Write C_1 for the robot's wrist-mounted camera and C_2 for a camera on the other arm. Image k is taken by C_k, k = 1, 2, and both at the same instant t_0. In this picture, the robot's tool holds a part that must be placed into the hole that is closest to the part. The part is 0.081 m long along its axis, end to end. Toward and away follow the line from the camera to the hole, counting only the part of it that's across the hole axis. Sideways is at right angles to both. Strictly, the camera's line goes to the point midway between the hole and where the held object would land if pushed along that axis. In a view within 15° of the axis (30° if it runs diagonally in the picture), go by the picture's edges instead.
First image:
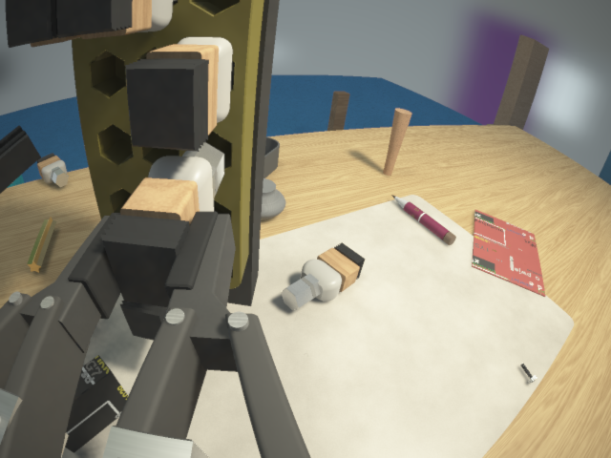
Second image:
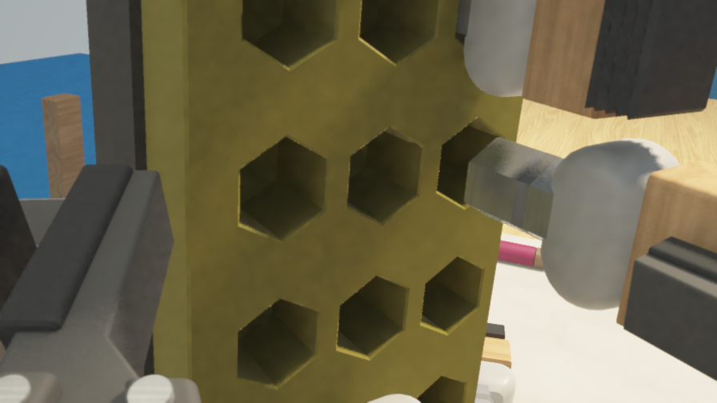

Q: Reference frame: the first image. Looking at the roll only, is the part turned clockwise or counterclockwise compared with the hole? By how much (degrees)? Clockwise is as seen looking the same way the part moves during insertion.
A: counterclockwise, 0.8°
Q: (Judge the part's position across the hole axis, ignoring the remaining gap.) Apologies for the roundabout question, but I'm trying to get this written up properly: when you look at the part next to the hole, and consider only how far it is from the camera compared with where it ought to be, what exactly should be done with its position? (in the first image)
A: Move it closer to the camera
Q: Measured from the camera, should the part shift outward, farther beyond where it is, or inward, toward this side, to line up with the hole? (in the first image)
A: Inward
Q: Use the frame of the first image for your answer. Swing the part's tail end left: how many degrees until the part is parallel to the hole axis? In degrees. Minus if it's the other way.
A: 2.7
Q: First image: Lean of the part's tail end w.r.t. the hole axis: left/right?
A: right
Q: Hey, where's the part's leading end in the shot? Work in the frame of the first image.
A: (205, 161)
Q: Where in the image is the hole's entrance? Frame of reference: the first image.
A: (210, 153)
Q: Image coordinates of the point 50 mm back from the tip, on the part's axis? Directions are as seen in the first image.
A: (173, 219)
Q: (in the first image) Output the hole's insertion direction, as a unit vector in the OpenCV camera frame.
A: [0.06, -0.60, 0.80]
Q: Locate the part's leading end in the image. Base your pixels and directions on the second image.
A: (490, 176)
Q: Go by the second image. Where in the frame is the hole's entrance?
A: (471, 164)
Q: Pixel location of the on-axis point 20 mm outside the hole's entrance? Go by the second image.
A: (524, 186)
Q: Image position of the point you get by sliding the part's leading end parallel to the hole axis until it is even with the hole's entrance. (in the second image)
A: (470, 167)
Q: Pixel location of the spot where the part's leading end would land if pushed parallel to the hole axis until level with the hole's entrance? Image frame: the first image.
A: (210, 155)
